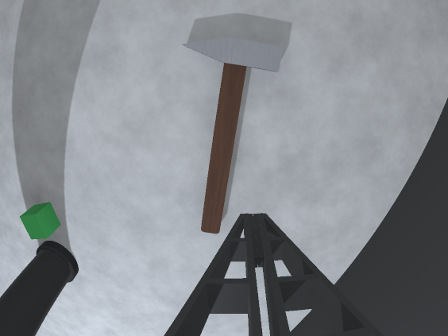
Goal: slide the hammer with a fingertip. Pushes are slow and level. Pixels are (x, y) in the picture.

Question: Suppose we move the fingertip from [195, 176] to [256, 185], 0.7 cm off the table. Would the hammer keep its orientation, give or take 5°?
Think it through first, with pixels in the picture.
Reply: In the picture, it goes mostly right.
The center of mass is at [238, 65].
The push's line passes below the center of mass.
Pushing right, below the center of mass, turns it counterclockwise.
Answer: No.
